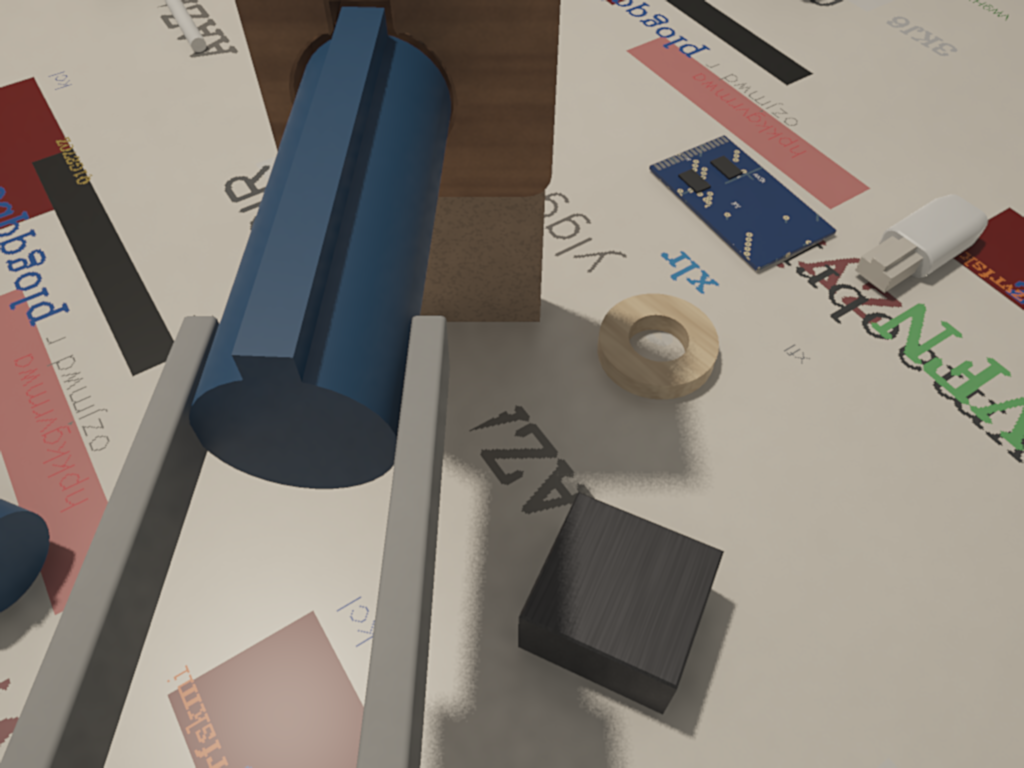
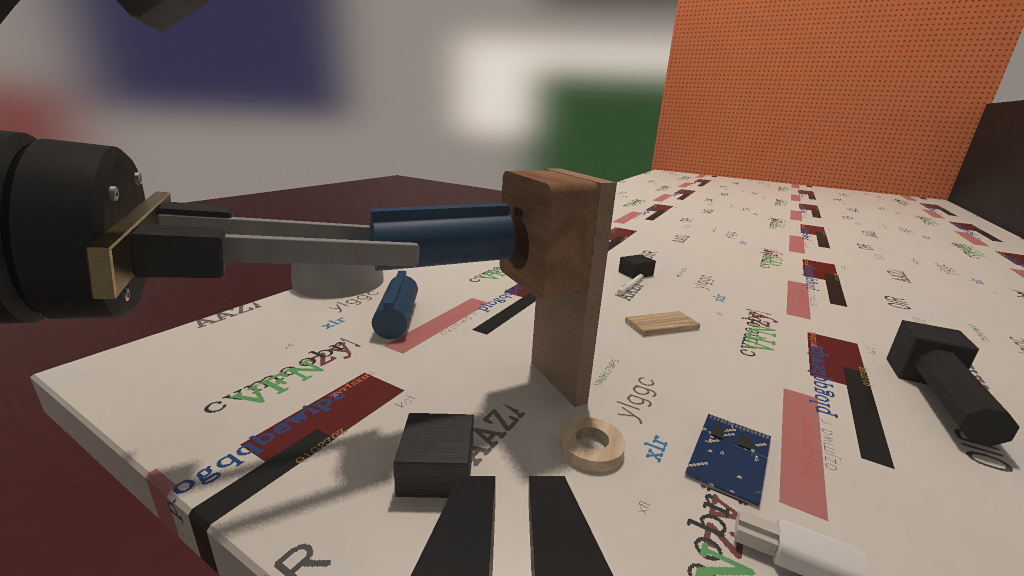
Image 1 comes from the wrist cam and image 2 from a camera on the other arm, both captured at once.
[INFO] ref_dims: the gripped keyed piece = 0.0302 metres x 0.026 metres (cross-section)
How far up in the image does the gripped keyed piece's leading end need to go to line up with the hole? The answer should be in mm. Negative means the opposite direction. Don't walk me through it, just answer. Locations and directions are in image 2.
-4.4
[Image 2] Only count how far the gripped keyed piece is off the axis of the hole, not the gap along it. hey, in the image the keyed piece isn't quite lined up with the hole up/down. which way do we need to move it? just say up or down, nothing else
down
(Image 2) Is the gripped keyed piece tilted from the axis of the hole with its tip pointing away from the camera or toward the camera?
toward
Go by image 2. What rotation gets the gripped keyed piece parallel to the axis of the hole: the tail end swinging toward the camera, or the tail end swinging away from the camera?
toward
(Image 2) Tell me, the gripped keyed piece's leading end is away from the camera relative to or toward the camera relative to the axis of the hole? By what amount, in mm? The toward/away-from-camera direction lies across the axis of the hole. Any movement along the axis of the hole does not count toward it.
3.5 mm toward
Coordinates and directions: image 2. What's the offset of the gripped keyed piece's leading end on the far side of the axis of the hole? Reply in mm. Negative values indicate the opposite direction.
-3.5
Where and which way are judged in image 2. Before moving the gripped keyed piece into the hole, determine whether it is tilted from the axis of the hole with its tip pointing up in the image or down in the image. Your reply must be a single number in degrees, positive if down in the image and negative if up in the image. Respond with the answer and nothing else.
1
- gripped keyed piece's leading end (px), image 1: (377, 100)
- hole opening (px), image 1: (374, 100)
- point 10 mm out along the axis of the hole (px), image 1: (368, 134)
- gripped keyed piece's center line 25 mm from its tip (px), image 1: (354, 196)
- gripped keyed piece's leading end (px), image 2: (505, 235)
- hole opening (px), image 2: (515, 242)
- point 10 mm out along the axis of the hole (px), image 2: (499, 243)
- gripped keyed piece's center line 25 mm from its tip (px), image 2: (462, 238)
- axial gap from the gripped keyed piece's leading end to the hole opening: 7.5 mm
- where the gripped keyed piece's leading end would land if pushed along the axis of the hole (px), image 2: (517, 234)
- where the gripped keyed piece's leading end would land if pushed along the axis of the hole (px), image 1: (381, 75)
